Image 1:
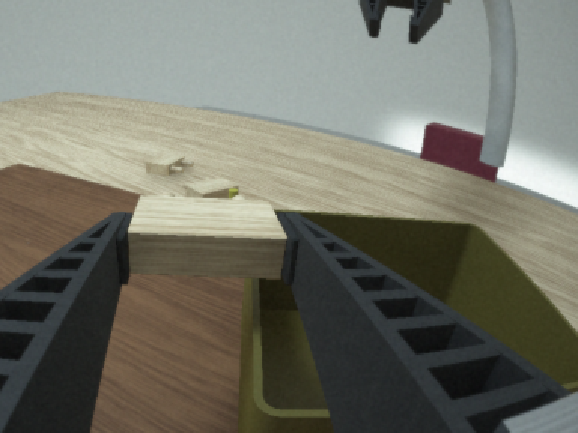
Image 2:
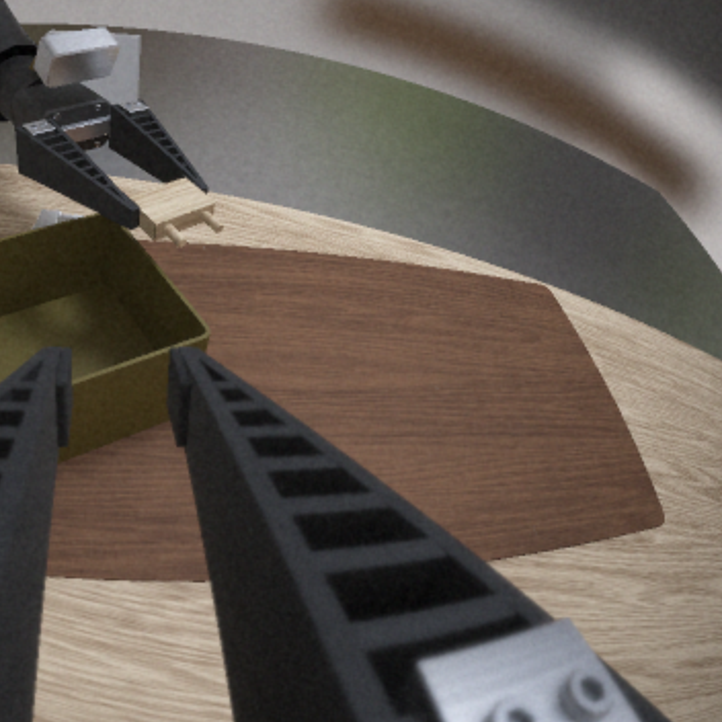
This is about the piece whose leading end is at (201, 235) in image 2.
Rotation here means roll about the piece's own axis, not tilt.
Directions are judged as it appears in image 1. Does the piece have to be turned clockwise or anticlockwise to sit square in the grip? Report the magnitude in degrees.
anticlockwise, 3°
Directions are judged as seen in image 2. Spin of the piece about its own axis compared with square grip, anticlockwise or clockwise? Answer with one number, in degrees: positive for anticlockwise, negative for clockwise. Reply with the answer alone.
3
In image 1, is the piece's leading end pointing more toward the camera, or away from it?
away
